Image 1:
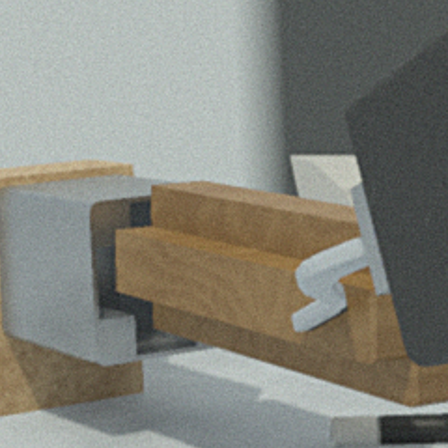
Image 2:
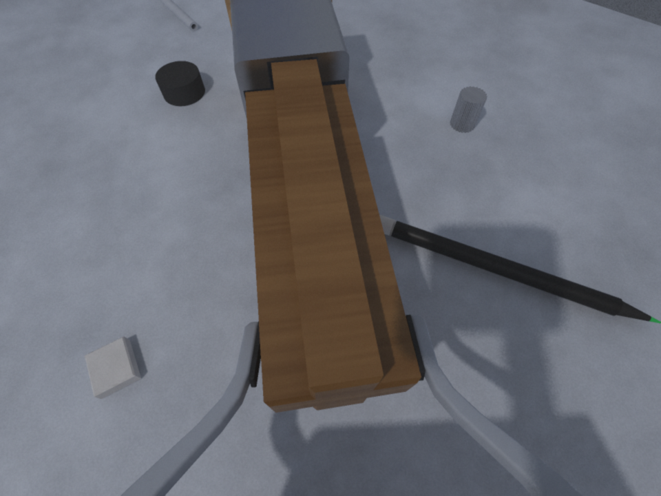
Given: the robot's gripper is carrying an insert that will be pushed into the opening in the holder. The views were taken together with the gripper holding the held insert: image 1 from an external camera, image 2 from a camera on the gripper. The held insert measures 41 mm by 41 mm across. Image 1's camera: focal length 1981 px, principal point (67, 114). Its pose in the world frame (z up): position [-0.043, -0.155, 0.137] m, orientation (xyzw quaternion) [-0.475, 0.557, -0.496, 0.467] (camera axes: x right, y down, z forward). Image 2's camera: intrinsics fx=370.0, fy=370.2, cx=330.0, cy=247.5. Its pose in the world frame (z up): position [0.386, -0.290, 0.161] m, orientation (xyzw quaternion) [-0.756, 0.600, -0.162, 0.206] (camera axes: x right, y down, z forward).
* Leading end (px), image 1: (176, 253)
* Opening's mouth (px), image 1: (163, 275)
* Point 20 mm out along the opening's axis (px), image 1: (201, 283)
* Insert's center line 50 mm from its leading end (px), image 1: (274, 277)
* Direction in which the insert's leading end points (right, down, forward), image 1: [-0.47, -0.06, 0.88]
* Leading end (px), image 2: (296, 103)
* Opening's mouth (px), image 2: (296, 105)
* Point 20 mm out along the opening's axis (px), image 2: (302, 135)
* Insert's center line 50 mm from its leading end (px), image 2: (311, 196)
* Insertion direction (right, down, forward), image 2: [-0.17, -0.85, 0.50]
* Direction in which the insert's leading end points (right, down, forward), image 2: [-0.15, -0.86, 0.48]
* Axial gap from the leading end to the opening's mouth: 8 mm
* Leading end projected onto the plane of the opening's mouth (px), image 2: (294, 91)
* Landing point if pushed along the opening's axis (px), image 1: (161, 250)

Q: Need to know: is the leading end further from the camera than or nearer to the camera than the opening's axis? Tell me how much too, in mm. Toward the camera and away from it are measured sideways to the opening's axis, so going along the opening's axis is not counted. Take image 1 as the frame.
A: Nearer, 2 mm

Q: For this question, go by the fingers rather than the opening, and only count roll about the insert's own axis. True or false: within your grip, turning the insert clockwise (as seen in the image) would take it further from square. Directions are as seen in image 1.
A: True

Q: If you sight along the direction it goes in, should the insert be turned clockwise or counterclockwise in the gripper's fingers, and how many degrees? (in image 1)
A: Counterclockwise, 2 degrees

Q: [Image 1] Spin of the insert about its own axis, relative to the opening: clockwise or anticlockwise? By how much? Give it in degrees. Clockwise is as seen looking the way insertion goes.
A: Clockwise, 1°

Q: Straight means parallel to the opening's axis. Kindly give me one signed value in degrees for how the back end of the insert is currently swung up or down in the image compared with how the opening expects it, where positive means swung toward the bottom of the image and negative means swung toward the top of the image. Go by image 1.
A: +2°

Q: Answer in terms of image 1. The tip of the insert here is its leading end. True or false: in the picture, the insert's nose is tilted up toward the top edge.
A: True

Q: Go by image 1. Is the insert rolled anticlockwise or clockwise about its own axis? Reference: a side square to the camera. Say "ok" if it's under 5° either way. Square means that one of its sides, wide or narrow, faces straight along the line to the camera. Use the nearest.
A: Anticlockwise
